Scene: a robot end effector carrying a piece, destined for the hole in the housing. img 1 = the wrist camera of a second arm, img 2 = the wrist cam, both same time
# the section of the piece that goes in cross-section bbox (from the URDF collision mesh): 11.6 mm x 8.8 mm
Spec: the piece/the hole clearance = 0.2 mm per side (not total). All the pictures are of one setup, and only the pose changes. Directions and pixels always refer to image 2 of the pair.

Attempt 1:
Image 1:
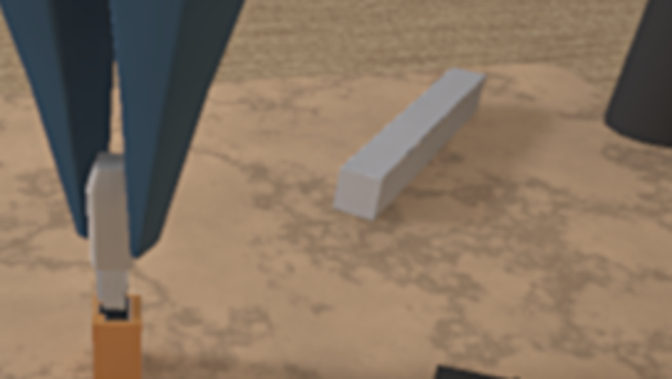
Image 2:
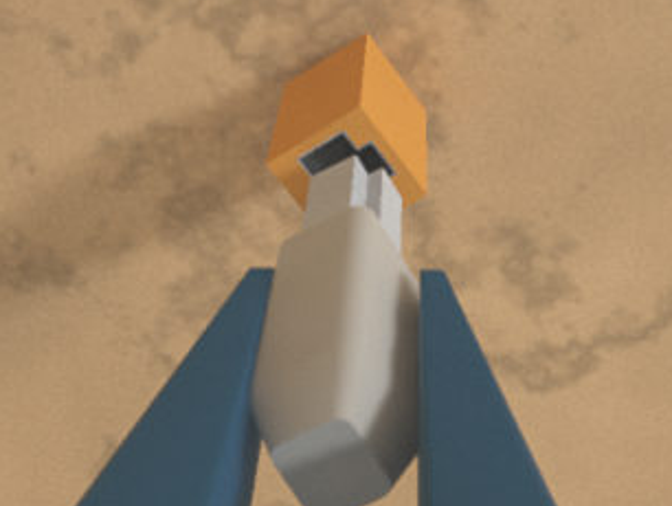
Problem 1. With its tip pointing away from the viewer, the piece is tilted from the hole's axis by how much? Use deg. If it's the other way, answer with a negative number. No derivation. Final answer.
2
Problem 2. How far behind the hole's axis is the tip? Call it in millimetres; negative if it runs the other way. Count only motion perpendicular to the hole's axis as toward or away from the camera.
1
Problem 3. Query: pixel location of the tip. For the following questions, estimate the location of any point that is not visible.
[355, 200]

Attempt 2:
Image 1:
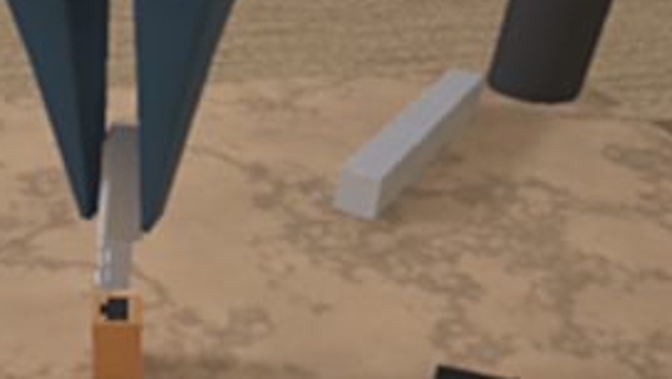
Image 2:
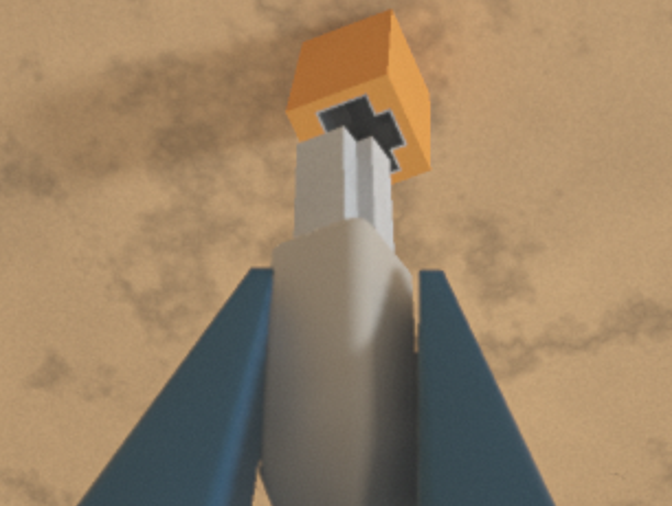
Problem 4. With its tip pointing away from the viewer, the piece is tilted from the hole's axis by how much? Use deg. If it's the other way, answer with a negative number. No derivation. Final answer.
-19
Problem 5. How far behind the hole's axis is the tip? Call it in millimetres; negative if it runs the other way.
-3
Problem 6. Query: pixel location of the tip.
[341, 161]

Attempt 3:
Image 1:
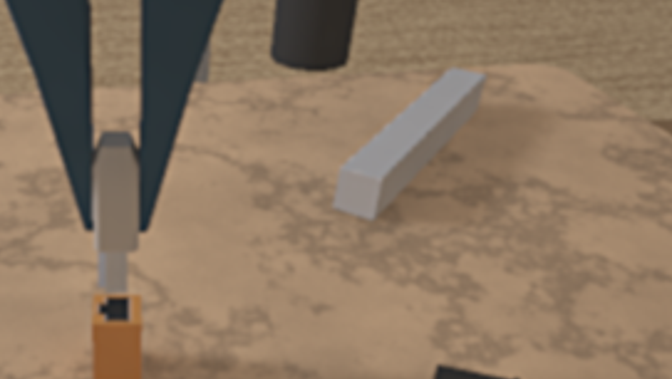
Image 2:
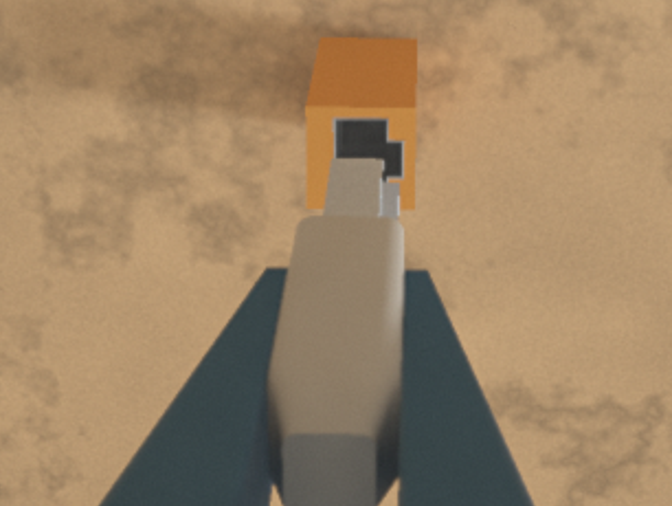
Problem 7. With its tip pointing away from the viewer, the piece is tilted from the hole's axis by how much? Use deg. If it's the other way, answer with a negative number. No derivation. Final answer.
0
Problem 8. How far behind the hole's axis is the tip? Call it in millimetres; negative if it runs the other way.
0
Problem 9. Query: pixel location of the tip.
[357, 197]

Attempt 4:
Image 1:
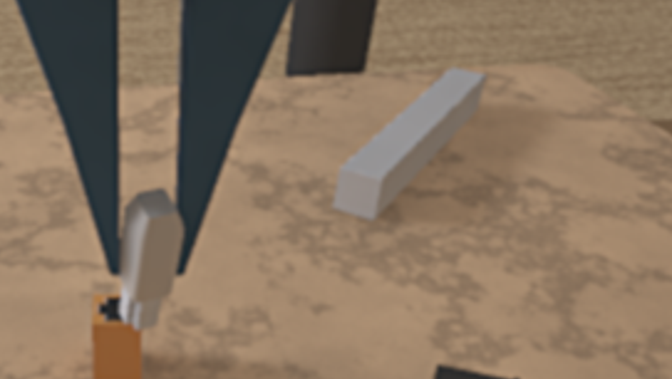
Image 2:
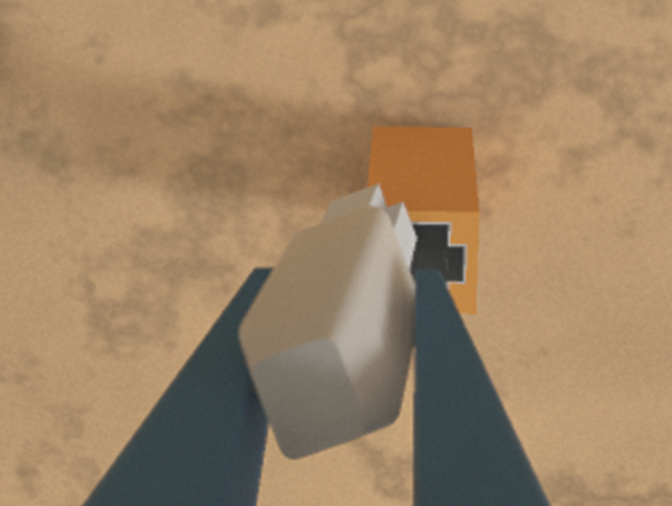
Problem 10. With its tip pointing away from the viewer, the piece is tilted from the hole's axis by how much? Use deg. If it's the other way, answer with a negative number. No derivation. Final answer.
15
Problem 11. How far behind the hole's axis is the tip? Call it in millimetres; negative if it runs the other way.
-6
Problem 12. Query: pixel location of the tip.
[370, 233]

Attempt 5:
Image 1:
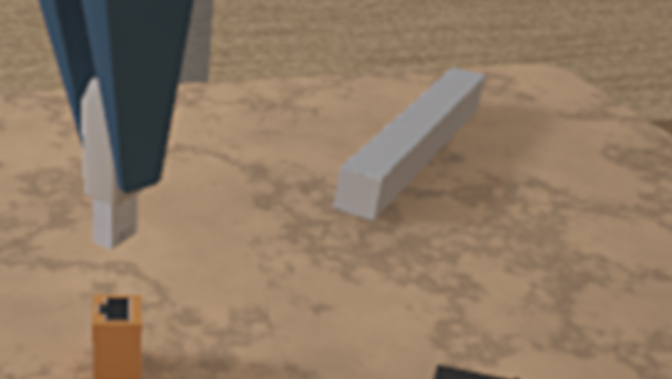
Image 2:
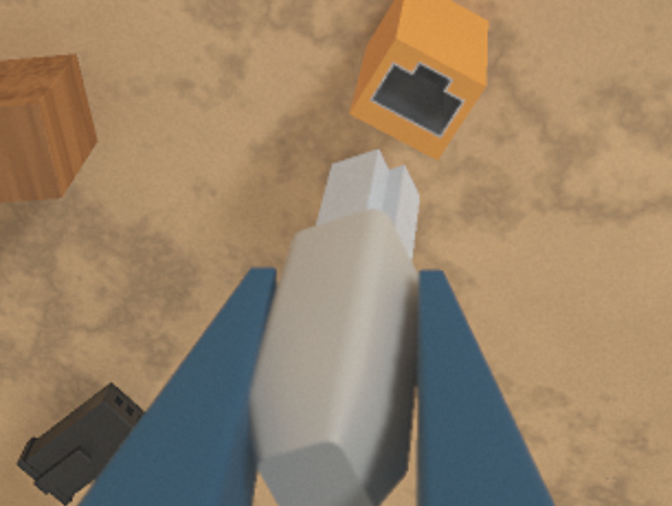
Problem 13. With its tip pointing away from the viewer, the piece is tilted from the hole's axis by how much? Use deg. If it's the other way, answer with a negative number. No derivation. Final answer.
0
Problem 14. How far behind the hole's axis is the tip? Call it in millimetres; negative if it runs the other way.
-2
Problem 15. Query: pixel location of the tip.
[373, 192]
